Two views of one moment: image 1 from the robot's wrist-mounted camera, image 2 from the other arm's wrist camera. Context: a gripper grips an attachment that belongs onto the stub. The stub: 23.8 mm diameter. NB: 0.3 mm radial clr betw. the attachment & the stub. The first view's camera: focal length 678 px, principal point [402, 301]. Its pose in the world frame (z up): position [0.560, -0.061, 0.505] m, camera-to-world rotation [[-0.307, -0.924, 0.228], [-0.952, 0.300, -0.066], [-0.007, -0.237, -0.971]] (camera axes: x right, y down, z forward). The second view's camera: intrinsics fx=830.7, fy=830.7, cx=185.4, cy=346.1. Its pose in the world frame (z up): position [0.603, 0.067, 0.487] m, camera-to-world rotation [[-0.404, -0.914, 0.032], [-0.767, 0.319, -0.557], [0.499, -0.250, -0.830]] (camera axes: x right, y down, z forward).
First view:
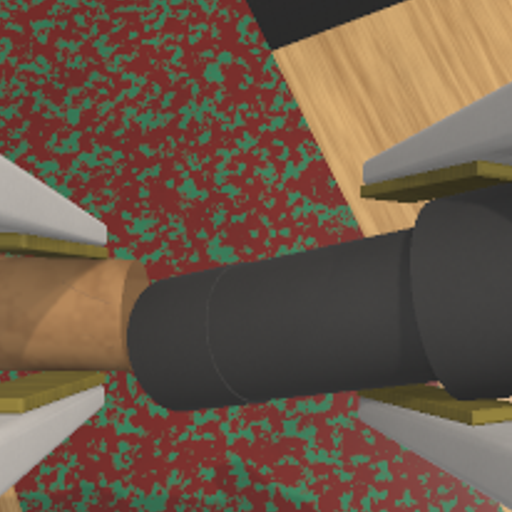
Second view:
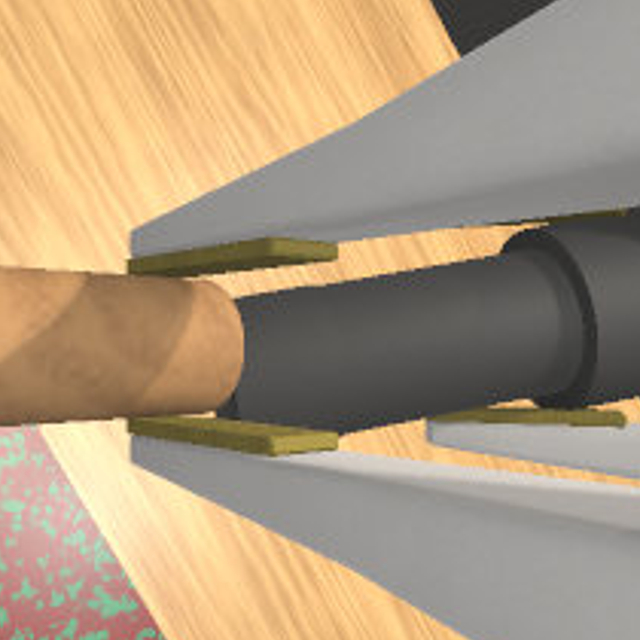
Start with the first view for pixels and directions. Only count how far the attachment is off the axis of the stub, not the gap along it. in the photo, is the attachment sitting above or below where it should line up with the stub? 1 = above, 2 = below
2
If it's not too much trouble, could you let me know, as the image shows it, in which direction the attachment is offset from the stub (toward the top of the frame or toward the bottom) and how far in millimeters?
Toward the bottom of the frame, 6.1 mm
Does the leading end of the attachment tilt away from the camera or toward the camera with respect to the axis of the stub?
away
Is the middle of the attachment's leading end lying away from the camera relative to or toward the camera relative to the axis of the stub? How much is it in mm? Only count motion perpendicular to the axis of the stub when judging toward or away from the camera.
away, 4.3 mm
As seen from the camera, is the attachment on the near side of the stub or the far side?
far
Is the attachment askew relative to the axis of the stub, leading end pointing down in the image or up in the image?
down
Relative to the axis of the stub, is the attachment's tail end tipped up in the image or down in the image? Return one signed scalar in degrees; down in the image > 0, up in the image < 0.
-8.2
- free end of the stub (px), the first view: [136, 315]
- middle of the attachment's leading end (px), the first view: [179, 344]
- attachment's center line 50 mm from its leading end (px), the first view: [381, 311]
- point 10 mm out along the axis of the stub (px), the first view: [185, 316]
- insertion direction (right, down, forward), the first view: [-0.99, -0.02, -0.12]
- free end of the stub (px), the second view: [198, 346]
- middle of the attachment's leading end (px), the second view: [218, 380]
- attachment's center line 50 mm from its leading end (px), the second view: [469, 334]
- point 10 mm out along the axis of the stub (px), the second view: [240, 346]
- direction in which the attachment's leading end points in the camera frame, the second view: [-0.98, 0.18, -0.12]
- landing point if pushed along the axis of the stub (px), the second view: [184, 381]
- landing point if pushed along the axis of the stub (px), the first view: [141, 343]
